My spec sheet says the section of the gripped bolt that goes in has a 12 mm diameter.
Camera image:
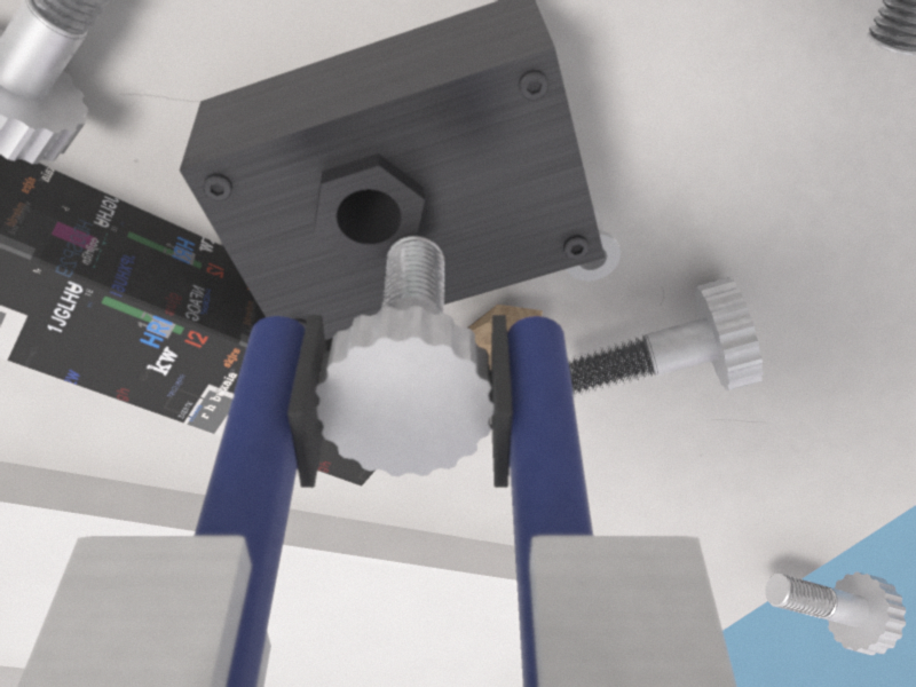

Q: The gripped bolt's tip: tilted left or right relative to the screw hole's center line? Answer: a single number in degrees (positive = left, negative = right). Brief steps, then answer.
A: Tip at (415, 260)
30 mm back along its center line: (409, 345)
If it were straight, that would be at (423, 358)
The difference has a component of 13.7 px left
At about 5.64 px/mm, that's 13.7 / 5.64 = 2.4 mm
Its back end leans asin(2.4 / 30) = 5° that way, so its tip points right
Answer: -5
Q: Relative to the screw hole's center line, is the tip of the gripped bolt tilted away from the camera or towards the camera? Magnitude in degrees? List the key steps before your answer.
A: Tip at (415, 260)
30 mm back along its center line: (409, 345)
If it were straight, that would be at (423, 358)
The difference has a component of 12.7 px towards the camera
At about 4.24 px/mm, that's 12.7 / 4.24 = 3.0 mm
Its back end leans asin(3.0 / 30) = 6° that way, so its tip points away from the camera
Answer: 6° away
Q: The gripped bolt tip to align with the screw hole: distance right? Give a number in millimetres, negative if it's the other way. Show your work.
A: Tip at (415, 260), screw hole at (368, 217)
Gap along the axis ≈ 2.6 mm
Pushed straight in, it lands at (415, 253)
Its miss has a component of 44.6 px right
Scale that way ≈ 4.94 px/mm
Offset = 44.6 / 4.94 = 9.0 mm
Answer: -9.0
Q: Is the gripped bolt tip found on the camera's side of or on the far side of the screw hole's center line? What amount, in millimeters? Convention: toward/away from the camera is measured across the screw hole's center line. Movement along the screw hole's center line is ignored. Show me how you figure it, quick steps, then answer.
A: Tip at (415, 260), screw hole at (368, 217)
Gap along the axis ≈ 2.6 mm
Pushed straight in, it lands at (415, 253)
Its miss has a component of 37.9 px away from the camera
Scale that way ≈ 4.14 px/mm
Offset = 37.9 / 4.14 = 9.2 mm
Answer: 9.2 mm to the far side
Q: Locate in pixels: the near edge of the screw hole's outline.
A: (366, 189)
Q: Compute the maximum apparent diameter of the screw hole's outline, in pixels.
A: 65
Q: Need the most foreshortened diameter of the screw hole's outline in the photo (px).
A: 55
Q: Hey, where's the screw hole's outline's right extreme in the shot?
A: (401, 216)
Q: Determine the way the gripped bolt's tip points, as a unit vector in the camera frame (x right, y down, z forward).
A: [0.00, -0.57, 0.82]
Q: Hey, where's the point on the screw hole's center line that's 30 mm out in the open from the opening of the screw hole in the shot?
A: (370, 311)
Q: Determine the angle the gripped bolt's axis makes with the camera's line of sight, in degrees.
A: 30
